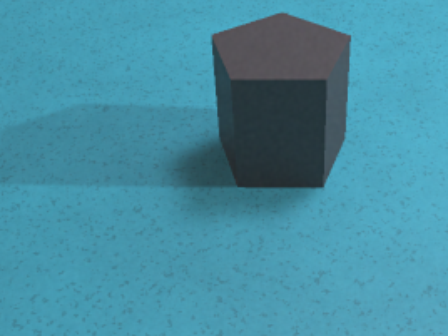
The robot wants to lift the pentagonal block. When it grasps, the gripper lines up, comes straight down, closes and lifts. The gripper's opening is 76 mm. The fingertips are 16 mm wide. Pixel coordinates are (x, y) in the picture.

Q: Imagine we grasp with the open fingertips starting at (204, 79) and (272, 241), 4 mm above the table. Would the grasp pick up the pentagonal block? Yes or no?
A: Yes
